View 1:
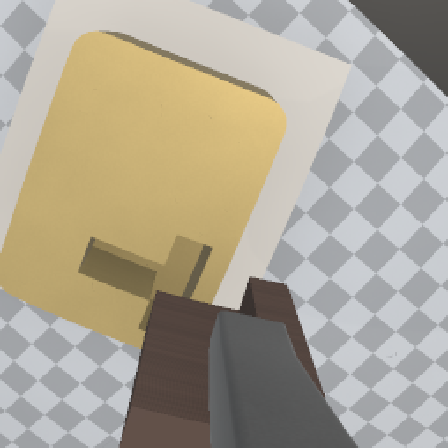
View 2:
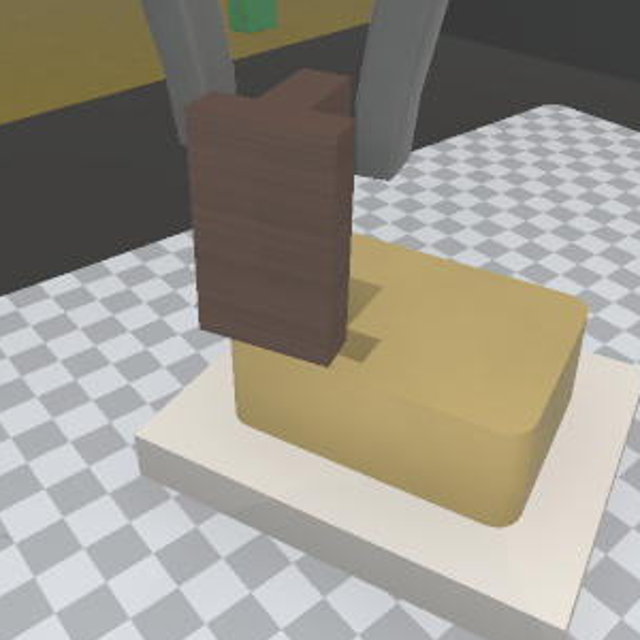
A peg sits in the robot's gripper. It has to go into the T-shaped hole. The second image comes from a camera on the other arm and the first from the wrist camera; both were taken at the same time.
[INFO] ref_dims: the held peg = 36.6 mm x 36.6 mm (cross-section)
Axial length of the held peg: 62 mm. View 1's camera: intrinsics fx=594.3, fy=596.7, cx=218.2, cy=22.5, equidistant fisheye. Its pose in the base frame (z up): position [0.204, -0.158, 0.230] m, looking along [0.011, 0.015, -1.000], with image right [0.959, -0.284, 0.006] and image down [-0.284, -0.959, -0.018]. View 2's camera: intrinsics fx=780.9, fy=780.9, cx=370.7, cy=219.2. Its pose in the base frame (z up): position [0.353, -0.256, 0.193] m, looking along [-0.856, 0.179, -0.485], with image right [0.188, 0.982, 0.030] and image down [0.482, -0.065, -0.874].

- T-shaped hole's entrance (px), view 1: (137,276)
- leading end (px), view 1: (211,324)
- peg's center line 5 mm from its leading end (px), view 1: (211,331)
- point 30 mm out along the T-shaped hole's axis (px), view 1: (124,317)
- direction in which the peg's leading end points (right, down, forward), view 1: [-0.01, 0.04, 1.00]
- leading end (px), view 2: (293,309)
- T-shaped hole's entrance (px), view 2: (336,310)
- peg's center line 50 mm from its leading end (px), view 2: (294,141)
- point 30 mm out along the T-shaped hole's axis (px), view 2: (337,225)
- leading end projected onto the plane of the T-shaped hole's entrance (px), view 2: (294,355)
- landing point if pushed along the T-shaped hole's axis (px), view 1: (211,301)
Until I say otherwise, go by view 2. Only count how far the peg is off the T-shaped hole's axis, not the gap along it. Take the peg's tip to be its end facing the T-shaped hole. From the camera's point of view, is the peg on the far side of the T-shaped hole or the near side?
The near side
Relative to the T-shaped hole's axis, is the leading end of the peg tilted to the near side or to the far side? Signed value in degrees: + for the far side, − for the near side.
1
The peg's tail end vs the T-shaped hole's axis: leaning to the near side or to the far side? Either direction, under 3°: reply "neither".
neither
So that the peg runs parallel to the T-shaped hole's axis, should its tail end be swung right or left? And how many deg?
left, 1°
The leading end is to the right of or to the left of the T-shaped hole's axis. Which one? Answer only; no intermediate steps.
left
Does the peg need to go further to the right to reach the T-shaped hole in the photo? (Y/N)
Y
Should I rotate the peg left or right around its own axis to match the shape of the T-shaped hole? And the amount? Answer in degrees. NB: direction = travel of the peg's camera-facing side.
left, 6°
